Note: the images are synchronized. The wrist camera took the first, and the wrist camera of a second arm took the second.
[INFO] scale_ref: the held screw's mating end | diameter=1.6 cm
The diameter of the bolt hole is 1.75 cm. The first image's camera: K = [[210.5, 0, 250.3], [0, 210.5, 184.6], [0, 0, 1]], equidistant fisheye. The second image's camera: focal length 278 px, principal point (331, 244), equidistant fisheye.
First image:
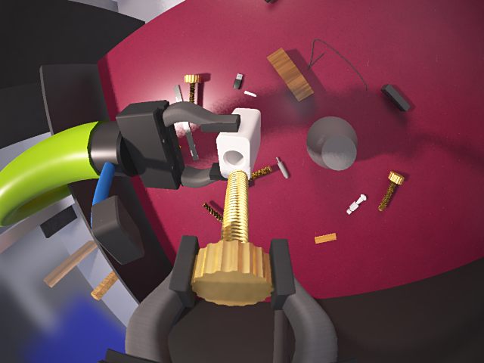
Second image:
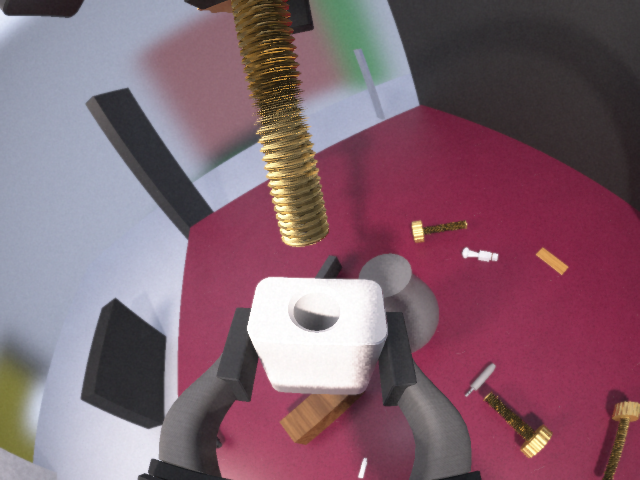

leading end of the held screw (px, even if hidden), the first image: (238, 177)
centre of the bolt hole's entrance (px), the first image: (234, 159)
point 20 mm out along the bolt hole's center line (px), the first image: (228, 174)
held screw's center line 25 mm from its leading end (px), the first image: (237, 197)
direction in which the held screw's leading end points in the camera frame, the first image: [-0.01, -0.58, 0.82]
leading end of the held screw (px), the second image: (306, 235)
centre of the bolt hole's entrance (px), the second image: (316, 307)
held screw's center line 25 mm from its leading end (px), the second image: (289, 160)
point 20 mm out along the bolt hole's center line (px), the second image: (315, 270)
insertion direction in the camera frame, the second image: [-0.03, 0.74, 0.67]
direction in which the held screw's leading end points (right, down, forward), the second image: [0.16, 0.86, 0.49]
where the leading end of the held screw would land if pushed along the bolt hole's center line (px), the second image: (308, 286)
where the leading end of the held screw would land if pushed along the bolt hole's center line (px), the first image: (245, 157)
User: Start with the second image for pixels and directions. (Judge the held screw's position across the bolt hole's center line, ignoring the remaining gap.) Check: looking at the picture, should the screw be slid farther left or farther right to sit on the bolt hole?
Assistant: Farther right
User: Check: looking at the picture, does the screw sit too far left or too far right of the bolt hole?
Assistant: Too far left
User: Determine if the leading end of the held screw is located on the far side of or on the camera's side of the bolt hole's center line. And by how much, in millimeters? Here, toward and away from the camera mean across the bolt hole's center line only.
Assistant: 10.4 mm to the far side
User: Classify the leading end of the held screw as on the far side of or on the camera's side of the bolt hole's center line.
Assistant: far side
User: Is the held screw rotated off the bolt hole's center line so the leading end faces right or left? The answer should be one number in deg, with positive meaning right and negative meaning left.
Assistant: +9.4
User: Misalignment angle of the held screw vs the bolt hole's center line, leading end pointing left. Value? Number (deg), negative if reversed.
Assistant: -9.4
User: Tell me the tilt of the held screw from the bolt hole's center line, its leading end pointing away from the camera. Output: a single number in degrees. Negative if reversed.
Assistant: -13.2
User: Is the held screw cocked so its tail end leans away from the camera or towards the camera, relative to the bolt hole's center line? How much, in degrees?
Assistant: 13.2° away
